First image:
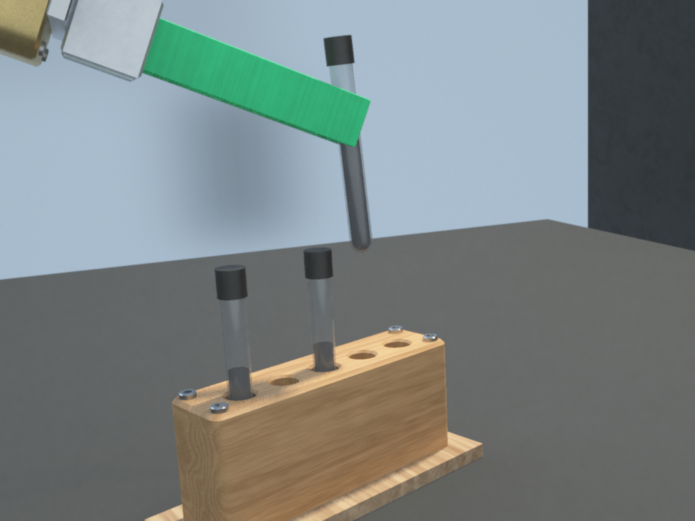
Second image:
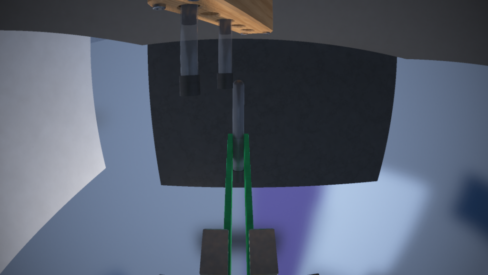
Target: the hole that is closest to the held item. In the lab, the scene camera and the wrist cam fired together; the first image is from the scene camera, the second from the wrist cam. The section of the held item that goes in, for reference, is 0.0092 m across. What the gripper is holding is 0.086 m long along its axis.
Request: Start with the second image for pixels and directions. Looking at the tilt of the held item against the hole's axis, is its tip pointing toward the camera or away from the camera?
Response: Away

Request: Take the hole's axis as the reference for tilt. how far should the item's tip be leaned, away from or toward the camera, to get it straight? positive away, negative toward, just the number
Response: -4°

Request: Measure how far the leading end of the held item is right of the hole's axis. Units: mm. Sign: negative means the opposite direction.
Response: 1

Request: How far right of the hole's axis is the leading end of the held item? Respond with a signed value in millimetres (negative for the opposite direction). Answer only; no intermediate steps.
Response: 1

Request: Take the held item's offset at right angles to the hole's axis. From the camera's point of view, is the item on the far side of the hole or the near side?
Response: The far side

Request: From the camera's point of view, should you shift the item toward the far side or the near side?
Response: The near side
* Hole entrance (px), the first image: [362, 354]
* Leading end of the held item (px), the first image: [362, 252]
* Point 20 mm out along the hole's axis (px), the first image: [359, 308]
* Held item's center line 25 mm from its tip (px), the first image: [355, 192]
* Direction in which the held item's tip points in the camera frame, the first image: [0.12, 0.97, 0.21]
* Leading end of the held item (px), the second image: [238, 79]
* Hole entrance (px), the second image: [237, 26]
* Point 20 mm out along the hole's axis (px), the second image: [237, 50]
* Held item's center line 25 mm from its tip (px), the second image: [238, 110]
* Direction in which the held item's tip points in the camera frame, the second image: [0.01, -0.97, -0.25]
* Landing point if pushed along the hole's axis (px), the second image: [238, 26]
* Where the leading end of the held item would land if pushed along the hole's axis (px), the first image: [367, 353]

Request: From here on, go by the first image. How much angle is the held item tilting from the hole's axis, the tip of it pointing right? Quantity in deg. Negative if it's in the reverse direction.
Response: 4

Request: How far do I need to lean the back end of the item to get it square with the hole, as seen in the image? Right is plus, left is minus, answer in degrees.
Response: 4°
